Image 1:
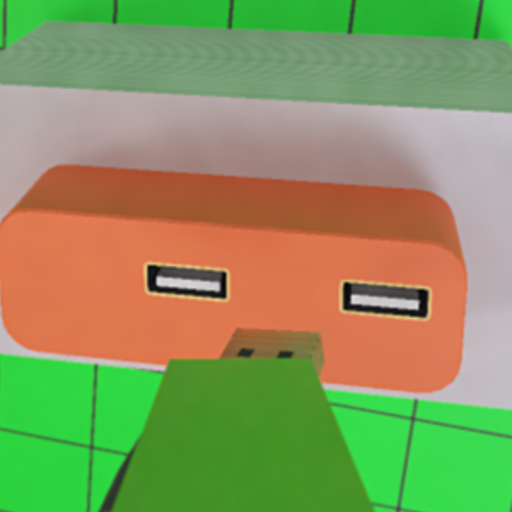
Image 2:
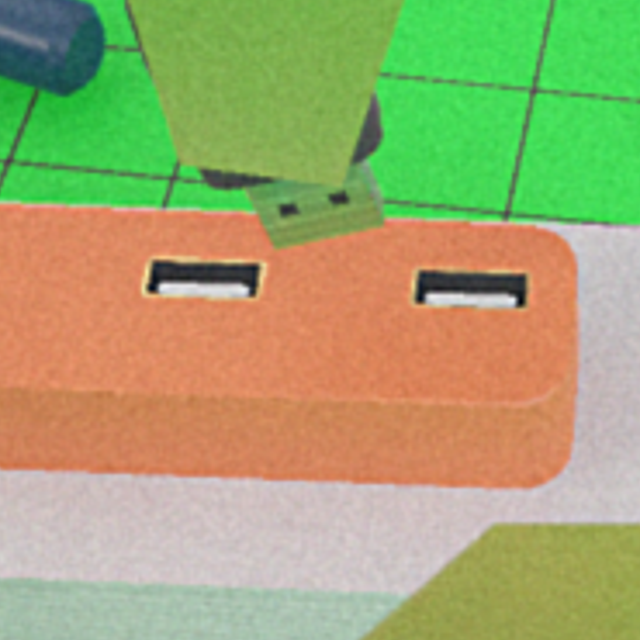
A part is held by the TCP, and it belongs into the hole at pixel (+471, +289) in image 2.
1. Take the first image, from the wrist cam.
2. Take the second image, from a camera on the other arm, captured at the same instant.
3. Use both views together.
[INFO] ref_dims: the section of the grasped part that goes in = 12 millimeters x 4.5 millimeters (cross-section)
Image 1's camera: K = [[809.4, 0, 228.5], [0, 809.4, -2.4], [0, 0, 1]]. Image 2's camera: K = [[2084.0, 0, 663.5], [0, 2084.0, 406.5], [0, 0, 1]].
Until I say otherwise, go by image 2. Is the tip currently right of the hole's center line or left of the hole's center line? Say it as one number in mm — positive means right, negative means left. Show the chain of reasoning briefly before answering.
Tip at (329,224), hole at (471,289)
Gap along the axis ≈ 11.1 mm
Pushed straight in, it lands at (341,290)
Its miss has a component of 129.0 px left
Scale that way ≈ 9.25 px/mm
Offset = 129.0 / 9.25 = 13.9 mm
So: -13.9
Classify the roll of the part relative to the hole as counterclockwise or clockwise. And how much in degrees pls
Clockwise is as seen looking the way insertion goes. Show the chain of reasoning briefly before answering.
Across its tip, its midline runs from (273,237) to (385,212)
Matched to the hole, that would run from (274,229) to (384,220)
So it's rolled about 10° counterclockwise
So: Counterclockwise, 10°
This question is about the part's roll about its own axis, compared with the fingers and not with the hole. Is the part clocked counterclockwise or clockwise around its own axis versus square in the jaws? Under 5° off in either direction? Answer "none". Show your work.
Across its tip, its midline runs from (273,237) to (385,212)
Square in the fingers, that would run from (274,229) to (384,220)
So it's rolled about 11° counterclockwise
So: Counterclockwise
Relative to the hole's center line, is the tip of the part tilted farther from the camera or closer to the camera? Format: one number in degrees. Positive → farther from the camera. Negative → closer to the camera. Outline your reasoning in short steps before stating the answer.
Tip at (329,224)
10 mm back along its center line: (300,159)
If it were straight, that would be at (317,160)
The difference has a component of 4.6 px farther from the camera
At about 7.43 px/mm, that's 4.6 / 7.43 = 0.6 mm
Its tail end leans asin(0.6 / 10) = 3° that way, so its tip points closer to the camera
So: -3
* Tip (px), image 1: (280,344)
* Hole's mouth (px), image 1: (385,299)
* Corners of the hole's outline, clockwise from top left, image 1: (342,281), (429,289), (427,318), (341,310)
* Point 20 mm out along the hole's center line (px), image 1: (389,396)
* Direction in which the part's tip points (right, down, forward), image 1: [0.34, -0.19, 0.92]
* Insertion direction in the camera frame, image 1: [0.16, -0.22, 0.96]
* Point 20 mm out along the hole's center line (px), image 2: (459,166)
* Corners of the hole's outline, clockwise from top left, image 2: (417,269), (528,274), (525,308), (412,304)
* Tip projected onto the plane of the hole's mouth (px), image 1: (287,296)
